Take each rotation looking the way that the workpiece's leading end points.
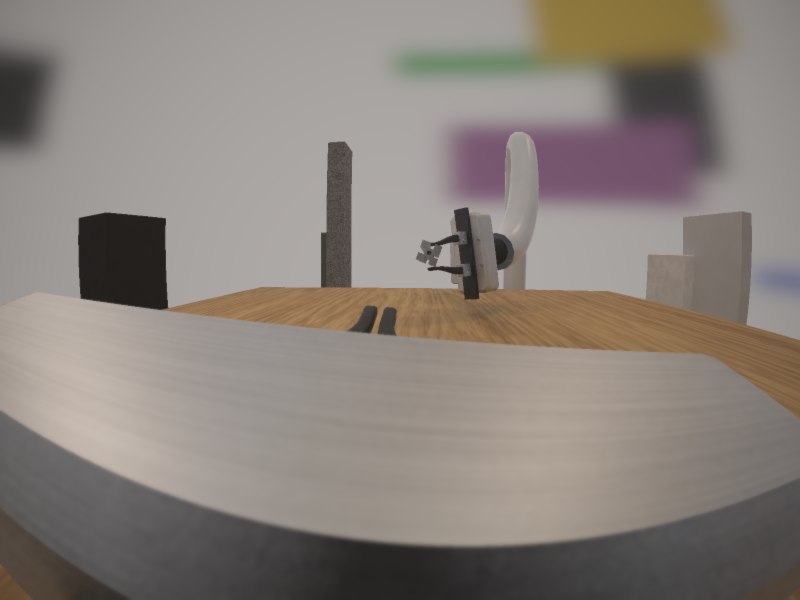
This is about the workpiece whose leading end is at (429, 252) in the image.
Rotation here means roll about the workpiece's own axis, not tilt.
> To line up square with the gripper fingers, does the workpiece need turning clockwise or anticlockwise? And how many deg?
clockwise, 27°
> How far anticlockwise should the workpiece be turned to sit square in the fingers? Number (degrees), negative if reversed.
-27
